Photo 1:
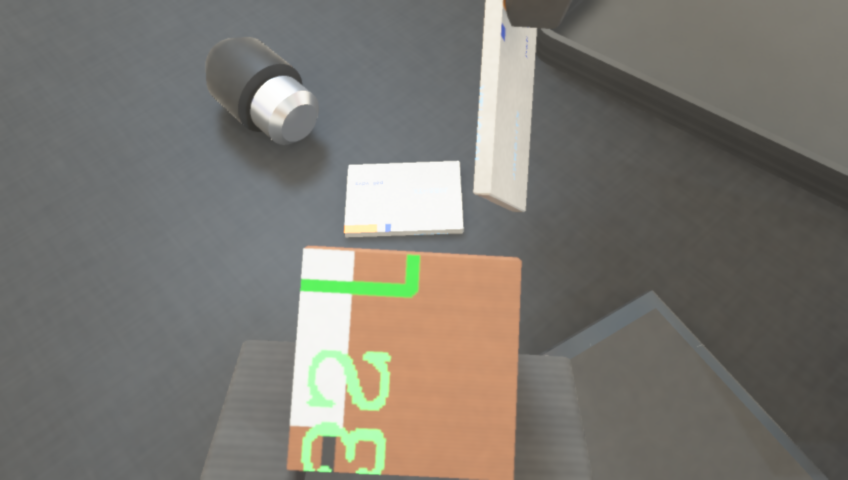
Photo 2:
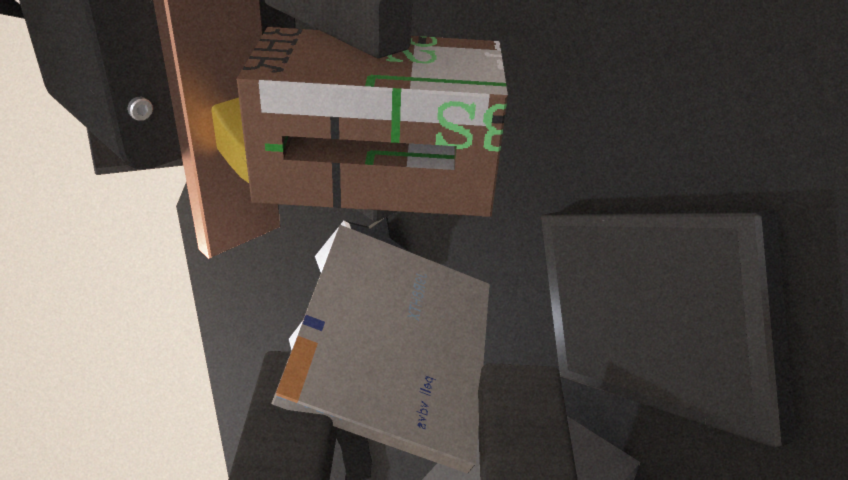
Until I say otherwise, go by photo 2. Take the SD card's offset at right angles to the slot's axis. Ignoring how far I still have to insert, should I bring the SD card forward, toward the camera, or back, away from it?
I should bring it forward.
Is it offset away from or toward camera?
Away
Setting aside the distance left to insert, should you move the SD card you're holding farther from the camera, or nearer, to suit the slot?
Nearer
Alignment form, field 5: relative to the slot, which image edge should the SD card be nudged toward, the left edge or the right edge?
Left edge
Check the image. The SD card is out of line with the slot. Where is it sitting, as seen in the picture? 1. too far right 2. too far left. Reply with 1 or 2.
1
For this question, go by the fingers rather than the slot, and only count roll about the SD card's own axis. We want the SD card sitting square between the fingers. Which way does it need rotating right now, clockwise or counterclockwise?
It needs rotating counterclockwise, by 19°.
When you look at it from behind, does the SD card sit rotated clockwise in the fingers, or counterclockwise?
clockwise
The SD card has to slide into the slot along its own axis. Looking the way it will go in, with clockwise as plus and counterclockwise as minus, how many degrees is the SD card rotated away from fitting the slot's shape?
+19°
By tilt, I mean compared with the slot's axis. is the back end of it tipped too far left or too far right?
left
